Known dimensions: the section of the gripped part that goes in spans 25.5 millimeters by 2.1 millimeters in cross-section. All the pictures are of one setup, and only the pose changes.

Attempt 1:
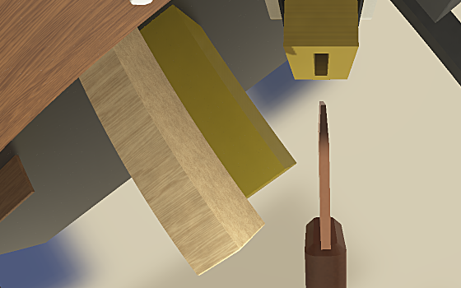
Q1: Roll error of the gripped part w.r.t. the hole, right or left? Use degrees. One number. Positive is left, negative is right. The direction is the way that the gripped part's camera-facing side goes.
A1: -1
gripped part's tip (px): (322, 102)

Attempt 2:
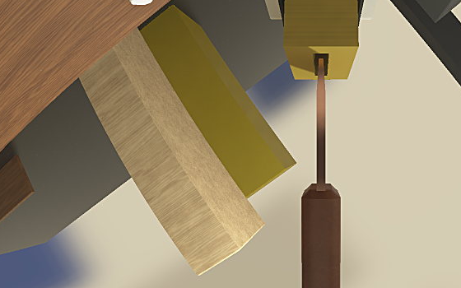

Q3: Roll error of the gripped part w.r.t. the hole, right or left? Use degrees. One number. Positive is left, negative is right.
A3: 0
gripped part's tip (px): (321, 68)

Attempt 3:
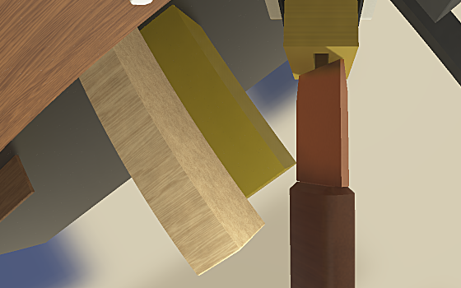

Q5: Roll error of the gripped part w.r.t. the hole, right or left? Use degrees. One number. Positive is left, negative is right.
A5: -28
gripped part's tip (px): (319, 68)

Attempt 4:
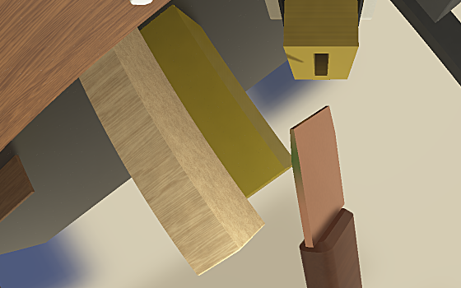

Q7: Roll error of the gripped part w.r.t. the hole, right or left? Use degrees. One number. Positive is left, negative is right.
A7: +22
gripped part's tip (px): (311, 116)

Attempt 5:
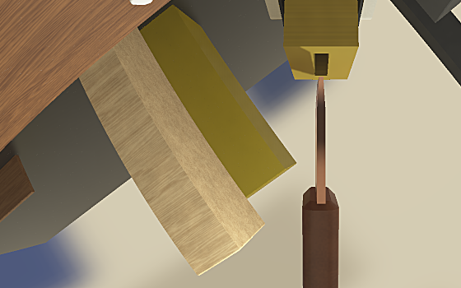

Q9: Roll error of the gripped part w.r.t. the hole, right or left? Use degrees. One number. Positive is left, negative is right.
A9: -2
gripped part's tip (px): (319, 80)

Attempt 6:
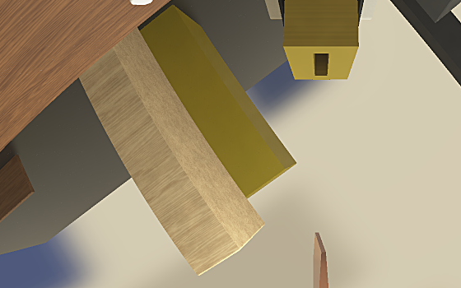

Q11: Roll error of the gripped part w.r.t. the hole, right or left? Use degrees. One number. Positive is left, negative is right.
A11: -4
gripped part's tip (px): (319, 241)

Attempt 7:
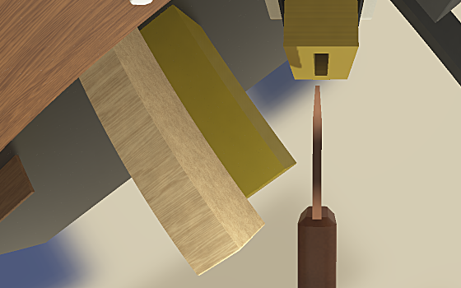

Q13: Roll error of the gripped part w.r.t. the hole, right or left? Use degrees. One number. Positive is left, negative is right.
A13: 0
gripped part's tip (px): (317, 93)

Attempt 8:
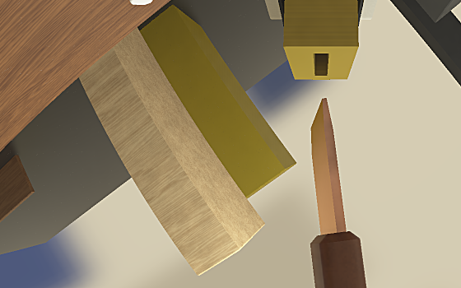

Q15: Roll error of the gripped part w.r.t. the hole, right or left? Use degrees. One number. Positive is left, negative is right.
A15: -8
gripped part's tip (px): (317, 114)
